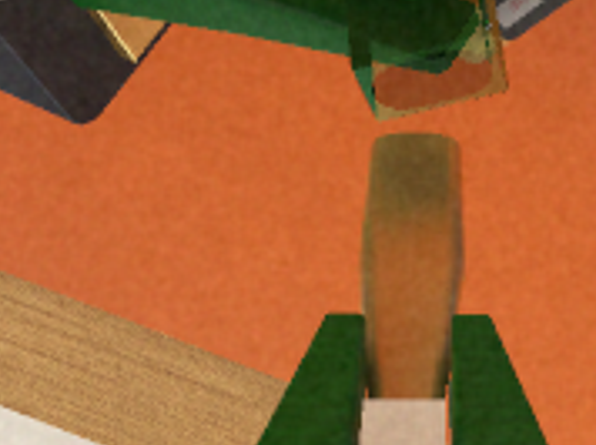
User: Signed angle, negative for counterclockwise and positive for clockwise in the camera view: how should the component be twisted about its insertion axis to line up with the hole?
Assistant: -17°
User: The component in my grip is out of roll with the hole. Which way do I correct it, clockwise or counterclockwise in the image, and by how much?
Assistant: Counterclockwise, by 17°.
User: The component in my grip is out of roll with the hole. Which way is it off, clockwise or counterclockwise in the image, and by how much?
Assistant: Clockwise, by 17°.
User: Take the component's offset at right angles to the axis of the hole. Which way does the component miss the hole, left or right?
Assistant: left
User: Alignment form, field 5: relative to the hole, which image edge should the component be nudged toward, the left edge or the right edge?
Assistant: Right edge
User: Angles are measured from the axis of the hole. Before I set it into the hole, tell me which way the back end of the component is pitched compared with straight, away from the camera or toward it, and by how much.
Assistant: Toward the camera by 28°
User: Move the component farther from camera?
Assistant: No
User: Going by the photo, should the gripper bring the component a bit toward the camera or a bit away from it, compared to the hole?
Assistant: A bit toward the camera, 6.7 mm.
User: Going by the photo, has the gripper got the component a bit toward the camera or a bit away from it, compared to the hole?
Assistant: A bit away from the camera, 6.7 mm.
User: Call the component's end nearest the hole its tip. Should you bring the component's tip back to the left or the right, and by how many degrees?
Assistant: The left, 3°
